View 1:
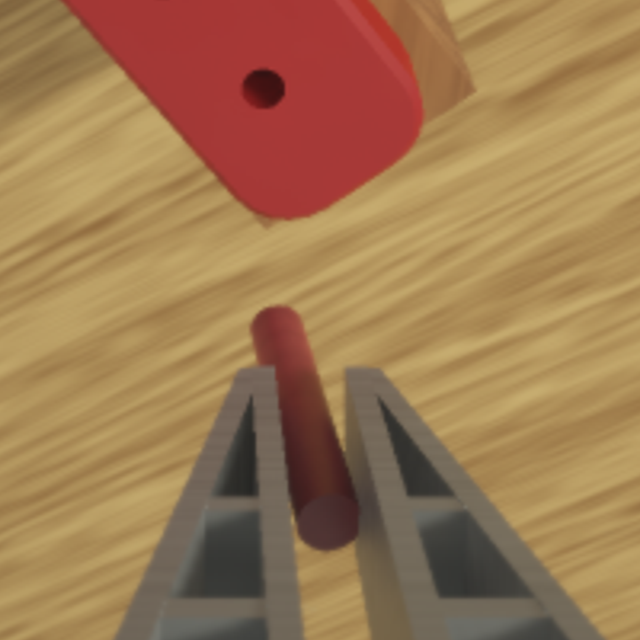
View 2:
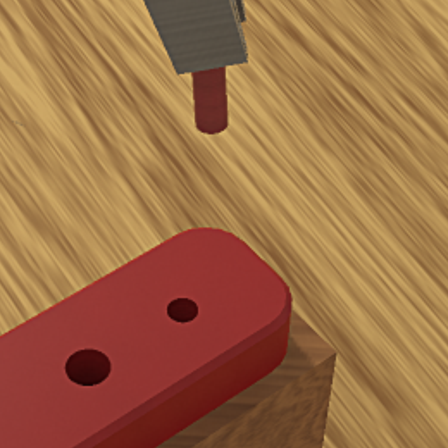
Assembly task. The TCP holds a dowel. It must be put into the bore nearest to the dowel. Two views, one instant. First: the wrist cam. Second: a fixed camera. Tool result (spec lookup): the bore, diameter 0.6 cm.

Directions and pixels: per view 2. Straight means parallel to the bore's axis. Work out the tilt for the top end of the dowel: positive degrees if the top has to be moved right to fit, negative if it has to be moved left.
+5°
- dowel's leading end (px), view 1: (276, 328)
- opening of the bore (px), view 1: (263, 89)
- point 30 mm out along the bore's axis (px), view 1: (269, 200)
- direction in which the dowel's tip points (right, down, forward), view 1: [-0.10, -0.32, 0.94]
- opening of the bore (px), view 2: (182, 310)
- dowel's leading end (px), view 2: (211, 123)
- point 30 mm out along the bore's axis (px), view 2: (186, 203)
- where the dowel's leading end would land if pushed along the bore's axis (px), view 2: (202, 309)
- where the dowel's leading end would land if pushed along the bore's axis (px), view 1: (264, 114)
